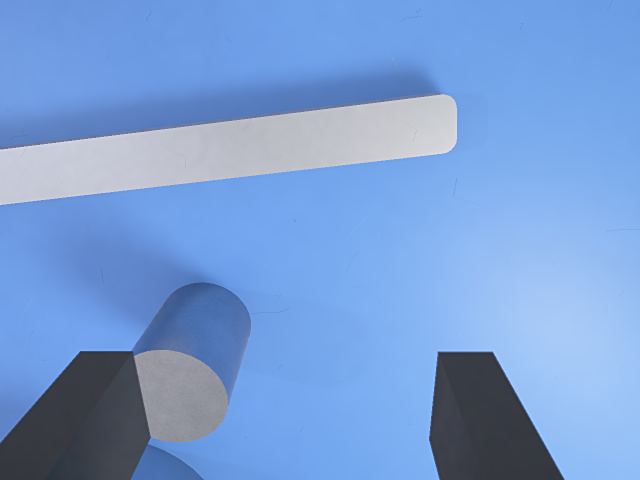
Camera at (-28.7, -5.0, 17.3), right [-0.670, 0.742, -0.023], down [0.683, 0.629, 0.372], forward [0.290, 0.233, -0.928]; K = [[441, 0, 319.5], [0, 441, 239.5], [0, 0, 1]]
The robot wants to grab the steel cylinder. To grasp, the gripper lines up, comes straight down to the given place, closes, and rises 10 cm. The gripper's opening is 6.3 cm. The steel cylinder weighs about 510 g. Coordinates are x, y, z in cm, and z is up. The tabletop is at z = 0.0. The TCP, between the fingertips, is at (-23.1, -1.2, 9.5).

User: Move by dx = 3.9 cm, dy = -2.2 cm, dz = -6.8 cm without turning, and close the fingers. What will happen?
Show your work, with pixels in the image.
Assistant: Open fingertips: (111, 295) and (277, 294)
Their height above the table: 2.7 cm
Way in: clear.
The fingers overlap it by 2.2 cm from their tips.
They only catch its edge, so the first finger pushes it aside.
Answer: A finger catches its edge, and pushes it aside.

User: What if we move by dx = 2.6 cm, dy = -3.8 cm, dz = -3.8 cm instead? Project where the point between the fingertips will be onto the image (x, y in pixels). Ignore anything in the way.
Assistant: (144, 283)

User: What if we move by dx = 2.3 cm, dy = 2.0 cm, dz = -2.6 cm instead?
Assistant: (295, 414)

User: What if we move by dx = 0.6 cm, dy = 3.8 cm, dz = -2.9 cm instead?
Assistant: (378, 404)

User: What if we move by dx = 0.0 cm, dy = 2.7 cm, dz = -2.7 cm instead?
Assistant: (365, 377)

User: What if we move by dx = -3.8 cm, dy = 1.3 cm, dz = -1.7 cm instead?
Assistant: (438, 279)

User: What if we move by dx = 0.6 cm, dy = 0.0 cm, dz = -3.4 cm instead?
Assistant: (285, 324)

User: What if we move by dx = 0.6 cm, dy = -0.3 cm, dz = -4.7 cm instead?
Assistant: (281, 295)
